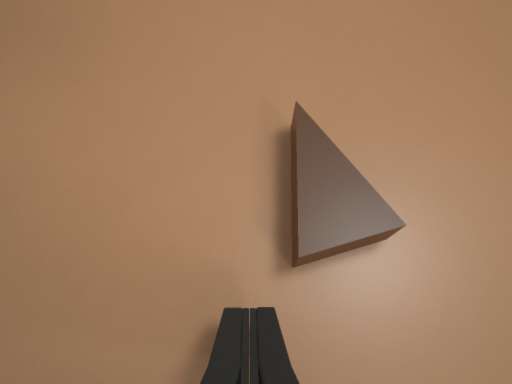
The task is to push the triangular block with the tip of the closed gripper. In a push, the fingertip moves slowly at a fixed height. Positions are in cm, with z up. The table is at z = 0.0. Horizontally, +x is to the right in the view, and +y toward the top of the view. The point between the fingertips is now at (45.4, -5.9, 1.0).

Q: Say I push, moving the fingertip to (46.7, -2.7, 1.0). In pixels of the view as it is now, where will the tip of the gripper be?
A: (294, 228)

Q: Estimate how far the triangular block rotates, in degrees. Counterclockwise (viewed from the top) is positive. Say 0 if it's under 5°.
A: 11

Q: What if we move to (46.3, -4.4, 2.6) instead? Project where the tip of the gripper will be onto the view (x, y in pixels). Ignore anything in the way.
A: (283, 278)

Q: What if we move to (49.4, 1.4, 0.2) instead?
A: (359, 128)

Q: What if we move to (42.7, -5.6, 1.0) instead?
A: (150, 329)

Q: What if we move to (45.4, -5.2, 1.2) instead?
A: (249, 312)

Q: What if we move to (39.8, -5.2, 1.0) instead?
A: (44, 316)
